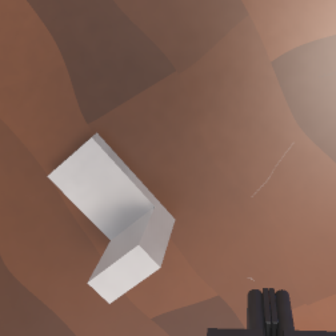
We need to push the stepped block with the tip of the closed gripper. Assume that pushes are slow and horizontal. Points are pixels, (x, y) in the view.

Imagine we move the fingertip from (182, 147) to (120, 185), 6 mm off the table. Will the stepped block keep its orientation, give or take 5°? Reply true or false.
false

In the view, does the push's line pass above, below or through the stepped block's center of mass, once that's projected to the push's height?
Above it

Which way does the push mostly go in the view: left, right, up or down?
left
